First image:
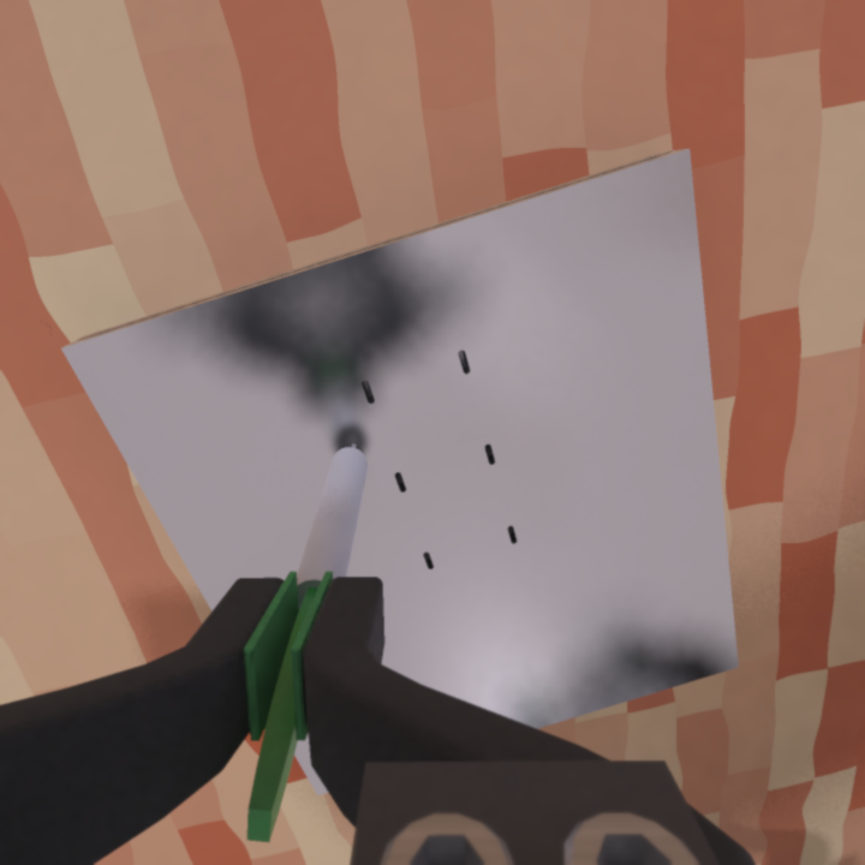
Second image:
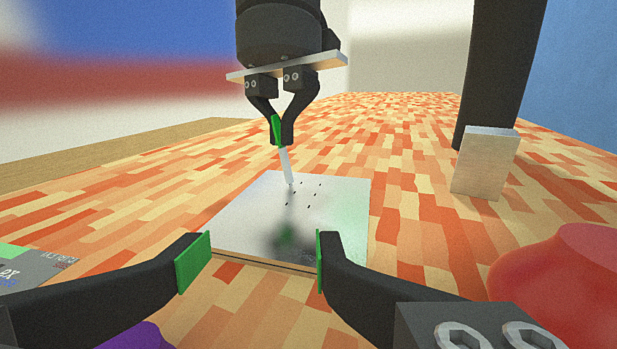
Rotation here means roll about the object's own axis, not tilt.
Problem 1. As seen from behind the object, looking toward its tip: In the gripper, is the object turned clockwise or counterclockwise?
clockwise

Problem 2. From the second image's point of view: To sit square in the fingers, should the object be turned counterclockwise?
yes

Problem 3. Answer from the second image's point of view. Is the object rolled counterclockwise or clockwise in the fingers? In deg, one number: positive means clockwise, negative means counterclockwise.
11
